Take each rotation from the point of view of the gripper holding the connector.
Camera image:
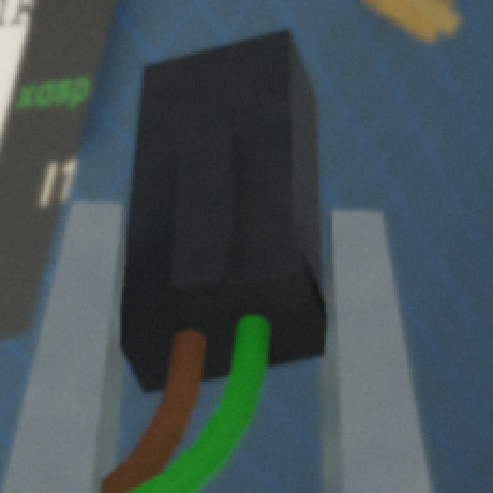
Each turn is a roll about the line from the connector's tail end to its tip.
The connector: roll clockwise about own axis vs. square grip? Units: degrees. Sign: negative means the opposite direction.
-20

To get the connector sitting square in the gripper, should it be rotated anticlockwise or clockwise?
Clockwise

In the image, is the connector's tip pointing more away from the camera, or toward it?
Away
